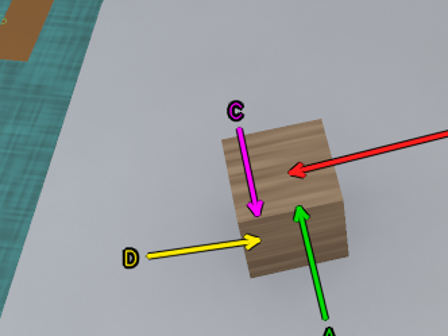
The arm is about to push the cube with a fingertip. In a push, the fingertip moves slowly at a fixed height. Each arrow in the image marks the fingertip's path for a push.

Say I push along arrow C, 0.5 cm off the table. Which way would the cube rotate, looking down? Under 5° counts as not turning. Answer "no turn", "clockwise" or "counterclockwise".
counterclockwise
